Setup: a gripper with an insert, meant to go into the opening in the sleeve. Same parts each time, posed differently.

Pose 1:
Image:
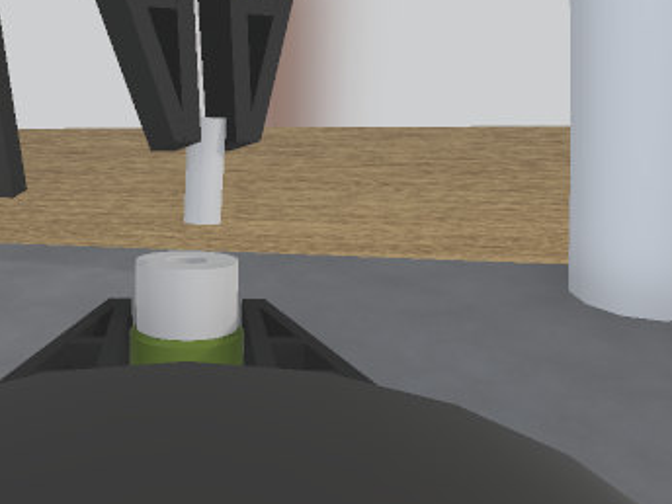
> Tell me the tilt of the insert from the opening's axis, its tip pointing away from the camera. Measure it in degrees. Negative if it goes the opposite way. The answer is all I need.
0.7
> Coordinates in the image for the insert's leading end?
[202, 222]
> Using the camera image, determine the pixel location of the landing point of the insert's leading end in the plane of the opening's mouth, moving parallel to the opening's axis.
[201, 266]
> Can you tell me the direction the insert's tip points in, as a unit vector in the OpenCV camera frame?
[-0.05, 0.96, 0.28]

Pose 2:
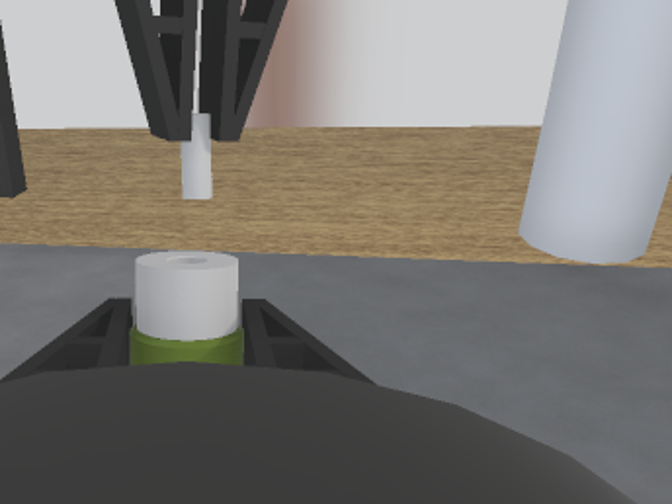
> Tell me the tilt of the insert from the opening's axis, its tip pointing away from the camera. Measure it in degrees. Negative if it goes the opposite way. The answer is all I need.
-5.5
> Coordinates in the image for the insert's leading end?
[197, 199]
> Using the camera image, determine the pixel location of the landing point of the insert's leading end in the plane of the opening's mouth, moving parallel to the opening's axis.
[197, 239]
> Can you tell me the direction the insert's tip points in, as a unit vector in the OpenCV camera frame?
[0.03, 0.98, 0.18]

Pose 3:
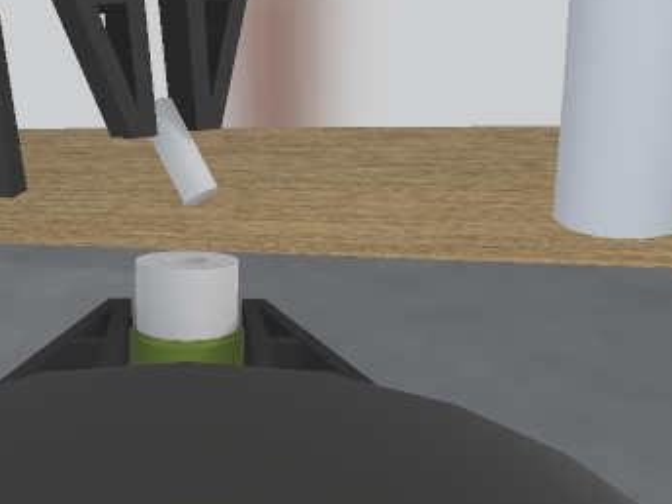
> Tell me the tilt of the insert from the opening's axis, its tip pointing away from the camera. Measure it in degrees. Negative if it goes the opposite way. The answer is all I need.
-17.1
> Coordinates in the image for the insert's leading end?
[201, 196]
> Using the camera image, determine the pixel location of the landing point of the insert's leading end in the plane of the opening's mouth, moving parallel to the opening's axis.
[201, 266]
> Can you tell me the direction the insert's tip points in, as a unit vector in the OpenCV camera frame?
[0.46, 0.89, -0.02]
